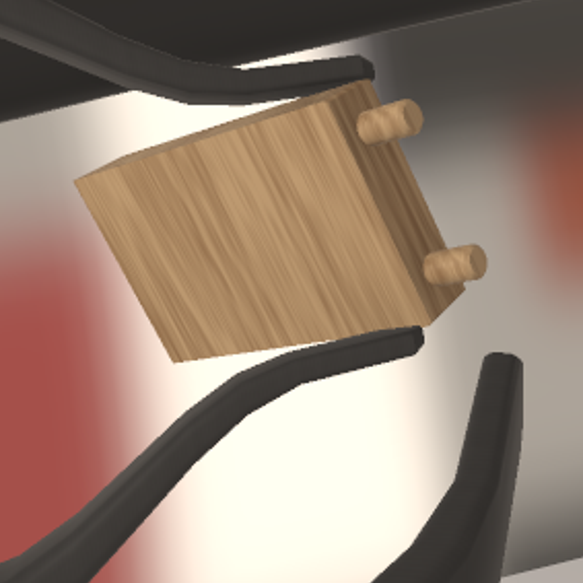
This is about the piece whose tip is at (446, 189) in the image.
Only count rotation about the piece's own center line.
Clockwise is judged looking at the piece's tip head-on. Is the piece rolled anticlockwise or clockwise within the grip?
Anticlockwise
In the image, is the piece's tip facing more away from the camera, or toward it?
Toward
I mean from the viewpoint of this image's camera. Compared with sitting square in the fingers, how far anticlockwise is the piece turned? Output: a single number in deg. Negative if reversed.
19
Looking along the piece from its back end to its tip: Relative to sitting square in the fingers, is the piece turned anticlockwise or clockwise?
Clockwise
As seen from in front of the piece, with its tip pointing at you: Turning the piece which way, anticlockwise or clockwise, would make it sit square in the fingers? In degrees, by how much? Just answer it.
Clockwise, 19 degrees
